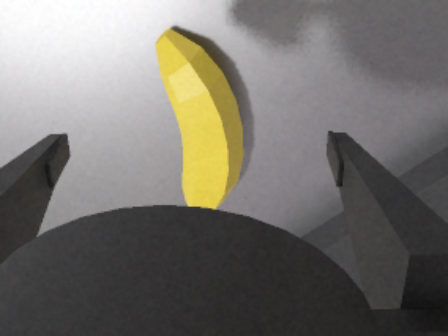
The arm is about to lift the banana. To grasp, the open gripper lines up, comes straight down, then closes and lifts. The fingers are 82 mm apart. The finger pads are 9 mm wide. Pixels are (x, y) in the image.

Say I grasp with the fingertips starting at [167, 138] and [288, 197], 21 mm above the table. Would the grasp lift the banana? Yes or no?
No
